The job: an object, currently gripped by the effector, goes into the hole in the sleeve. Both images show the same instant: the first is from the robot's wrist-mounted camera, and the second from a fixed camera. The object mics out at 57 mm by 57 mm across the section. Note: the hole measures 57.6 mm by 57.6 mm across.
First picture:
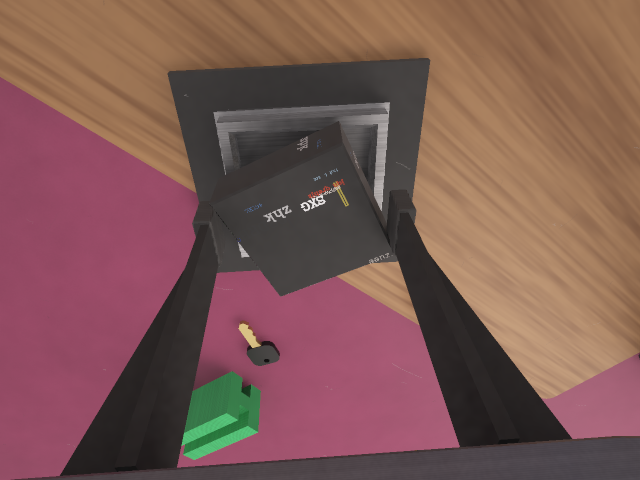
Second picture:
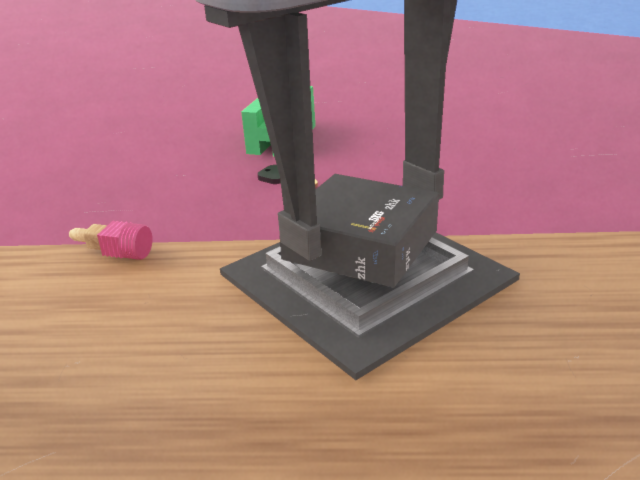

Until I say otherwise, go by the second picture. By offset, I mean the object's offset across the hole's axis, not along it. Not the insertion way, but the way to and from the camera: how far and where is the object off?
2.1 mm too far from the camera
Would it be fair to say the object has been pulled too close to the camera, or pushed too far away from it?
pushed
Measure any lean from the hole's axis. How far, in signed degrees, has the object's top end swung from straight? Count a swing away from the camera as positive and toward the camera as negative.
+2°
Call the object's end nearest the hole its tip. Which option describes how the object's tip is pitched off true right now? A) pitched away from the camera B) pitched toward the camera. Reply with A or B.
B
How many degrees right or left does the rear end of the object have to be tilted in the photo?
2° left.
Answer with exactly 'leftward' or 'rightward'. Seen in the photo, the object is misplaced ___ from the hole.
leftward
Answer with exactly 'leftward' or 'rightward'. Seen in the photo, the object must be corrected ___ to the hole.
rightward
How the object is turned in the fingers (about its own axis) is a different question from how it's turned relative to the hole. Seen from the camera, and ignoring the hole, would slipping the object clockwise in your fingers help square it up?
Yes
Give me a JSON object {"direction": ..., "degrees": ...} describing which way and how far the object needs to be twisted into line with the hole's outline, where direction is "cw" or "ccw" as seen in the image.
{"direction": "cw", "degrees": 24}
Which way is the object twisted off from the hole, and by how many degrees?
Counterclockwise, 24°
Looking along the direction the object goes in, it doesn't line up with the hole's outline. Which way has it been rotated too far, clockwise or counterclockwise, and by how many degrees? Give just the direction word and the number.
counterclockwise 24
